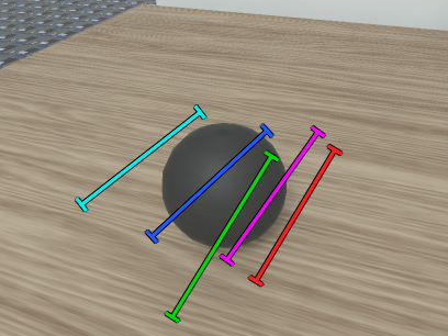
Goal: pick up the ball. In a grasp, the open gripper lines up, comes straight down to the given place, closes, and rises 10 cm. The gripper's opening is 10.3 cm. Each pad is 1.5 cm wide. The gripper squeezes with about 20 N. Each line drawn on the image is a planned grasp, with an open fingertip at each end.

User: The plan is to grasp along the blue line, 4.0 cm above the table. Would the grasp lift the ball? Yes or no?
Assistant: Yes
